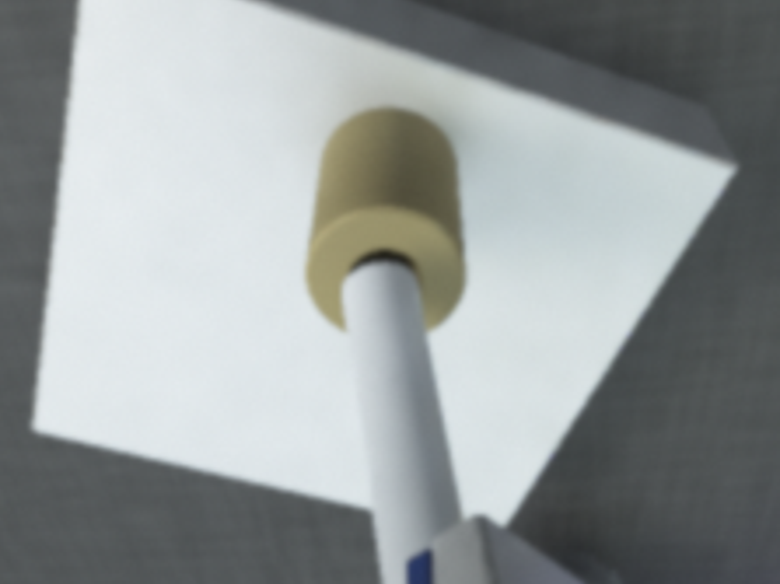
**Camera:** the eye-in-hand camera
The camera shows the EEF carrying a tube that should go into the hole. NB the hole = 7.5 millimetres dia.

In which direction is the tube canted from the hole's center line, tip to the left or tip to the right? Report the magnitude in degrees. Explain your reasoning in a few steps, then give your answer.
Tip at (379, 288)
20 mm back along its center line: (410, 470)
If it were straight, that would be at (374, 433)
The difference has a component of 38.6 px to the right
At about 12.23 px/mm, that's 38.6 / 12.23 = 3.2 mm
Its tail end leans asin(3.2 / 20) = 9° that way, so its tip points to the left
Answer: Left, 9°
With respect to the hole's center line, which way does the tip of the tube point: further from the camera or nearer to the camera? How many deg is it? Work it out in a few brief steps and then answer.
If it were straight, the tube would be seen about 35° from end-on
It's seen about 50° from end-on
Its tail end leans 50 - 35 = 15° further from the camera, so its tip points nearer to the camera
Answer: Nearer, 15°
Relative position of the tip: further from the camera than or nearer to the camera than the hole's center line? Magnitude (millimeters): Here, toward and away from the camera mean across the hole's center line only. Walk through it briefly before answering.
Tip at (379, 288), hole at (385, 281)
Gap along the axis ≈ 2.9 mm
Pushed straight in, it lands at (380, 271)
Its miss has a component of 9.0 px nearer to the camera
Scale that way ≈ 8.52 px/mm
Offset = 9.0 / 8.52 = 1.1 mm
Answer: Nearer, 1.1 mm
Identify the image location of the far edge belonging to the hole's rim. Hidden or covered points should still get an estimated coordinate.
(384, 311)
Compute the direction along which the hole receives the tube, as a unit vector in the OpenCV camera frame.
[0.01, -0.67, 0.74]
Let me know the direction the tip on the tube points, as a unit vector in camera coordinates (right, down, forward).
[-0.14, -0.83, 0.53]
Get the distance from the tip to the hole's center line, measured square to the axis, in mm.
1.2 mm
